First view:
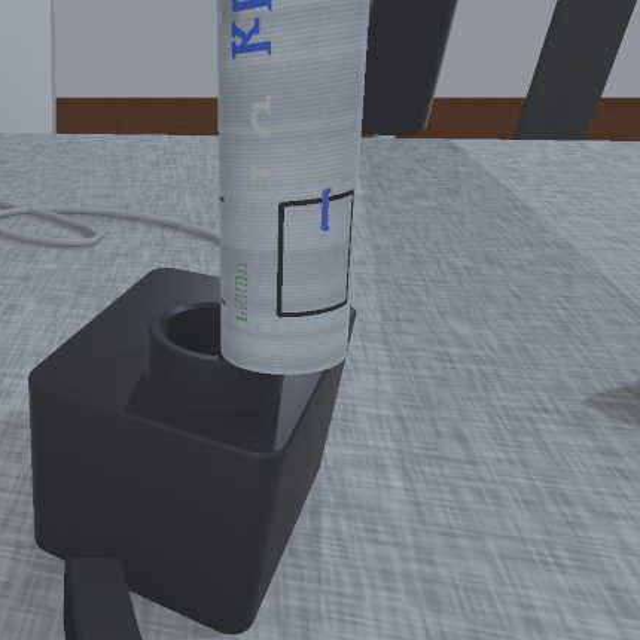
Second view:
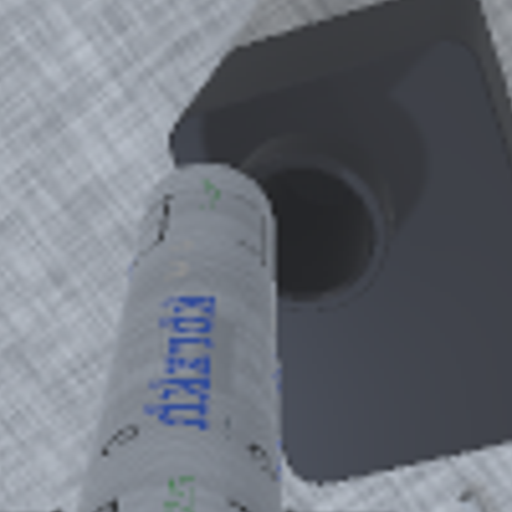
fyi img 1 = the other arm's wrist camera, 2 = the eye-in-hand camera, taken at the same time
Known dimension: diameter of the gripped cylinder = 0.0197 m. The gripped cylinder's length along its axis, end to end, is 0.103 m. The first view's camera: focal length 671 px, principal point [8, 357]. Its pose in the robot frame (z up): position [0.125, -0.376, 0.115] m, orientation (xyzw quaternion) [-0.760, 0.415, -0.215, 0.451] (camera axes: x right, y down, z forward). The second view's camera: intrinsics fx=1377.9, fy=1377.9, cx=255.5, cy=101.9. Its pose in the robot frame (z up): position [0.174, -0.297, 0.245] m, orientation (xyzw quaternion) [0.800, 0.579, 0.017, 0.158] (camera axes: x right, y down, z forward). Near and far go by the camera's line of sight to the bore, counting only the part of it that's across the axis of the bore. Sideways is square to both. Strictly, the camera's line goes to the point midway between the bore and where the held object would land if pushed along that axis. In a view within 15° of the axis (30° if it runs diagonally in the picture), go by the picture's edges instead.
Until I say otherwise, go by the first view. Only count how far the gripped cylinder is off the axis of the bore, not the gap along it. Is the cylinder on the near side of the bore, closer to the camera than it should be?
Yes
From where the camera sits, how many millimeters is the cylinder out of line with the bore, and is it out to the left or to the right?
11.2 mm, to the right
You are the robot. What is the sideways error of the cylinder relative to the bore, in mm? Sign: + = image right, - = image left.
+11.2 mm
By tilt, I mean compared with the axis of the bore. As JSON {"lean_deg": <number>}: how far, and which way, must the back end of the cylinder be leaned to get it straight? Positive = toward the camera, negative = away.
{"lean_deg": 5}
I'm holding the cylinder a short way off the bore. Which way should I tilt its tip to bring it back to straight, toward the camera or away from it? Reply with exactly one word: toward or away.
away
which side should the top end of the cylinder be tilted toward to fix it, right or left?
right
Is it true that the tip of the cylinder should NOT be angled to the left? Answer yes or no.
no
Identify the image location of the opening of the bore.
[218, 327]
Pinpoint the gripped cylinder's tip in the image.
[282, 349]
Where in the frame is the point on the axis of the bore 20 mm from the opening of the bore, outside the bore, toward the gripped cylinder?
[230, 224]
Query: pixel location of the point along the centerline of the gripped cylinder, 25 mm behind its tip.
[285, 202]
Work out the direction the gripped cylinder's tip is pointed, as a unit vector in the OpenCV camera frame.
[0.13, 0.91, 0.38]
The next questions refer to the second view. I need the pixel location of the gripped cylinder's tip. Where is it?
[207, 225]
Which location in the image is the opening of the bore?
[302, 234]
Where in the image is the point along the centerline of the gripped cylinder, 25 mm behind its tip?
[200, 295]
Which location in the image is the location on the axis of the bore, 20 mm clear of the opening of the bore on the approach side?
[284, 288]
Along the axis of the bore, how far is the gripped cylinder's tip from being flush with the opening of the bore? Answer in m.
0.0017 m
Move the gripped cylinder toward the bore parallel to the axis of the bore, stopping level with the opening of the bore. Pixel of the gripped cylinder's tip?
[209, 221]
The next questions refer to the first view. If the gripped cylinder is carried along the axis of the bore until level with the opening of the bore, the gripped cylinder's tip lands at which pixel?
[280, 358]
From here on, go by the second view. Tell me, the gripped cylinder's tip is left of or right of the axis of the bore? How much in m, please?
0.0135 m left
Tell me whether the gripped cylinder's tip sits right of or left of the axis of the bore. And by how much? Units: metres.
0.0135 m left
